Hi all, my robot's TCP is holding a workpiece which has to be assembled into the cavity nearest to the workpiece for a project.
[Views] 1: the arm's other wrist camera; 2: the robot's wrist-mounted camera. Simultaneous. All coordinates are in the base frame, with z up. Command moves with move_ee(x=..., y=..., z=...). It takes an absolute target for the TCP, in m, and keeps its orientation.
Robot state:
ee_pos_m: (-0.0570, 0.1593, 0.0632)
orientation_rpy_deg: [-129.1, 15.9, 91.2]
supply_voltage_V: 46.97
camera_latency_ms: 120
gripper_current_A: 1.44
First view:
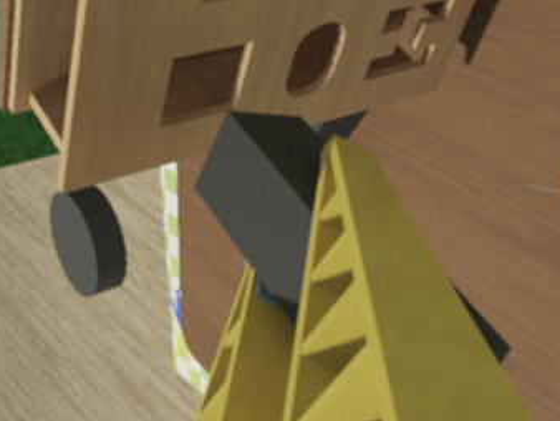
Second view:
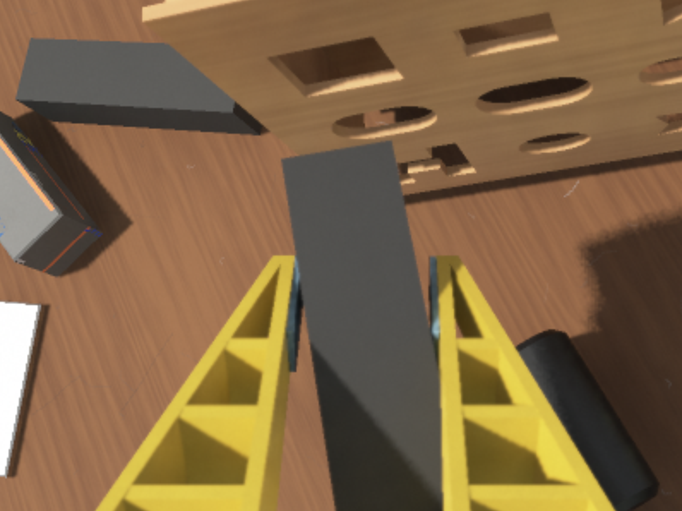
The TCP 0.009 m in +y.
move_ee(x=-0.0570, y=0.1683, z=0.0632)
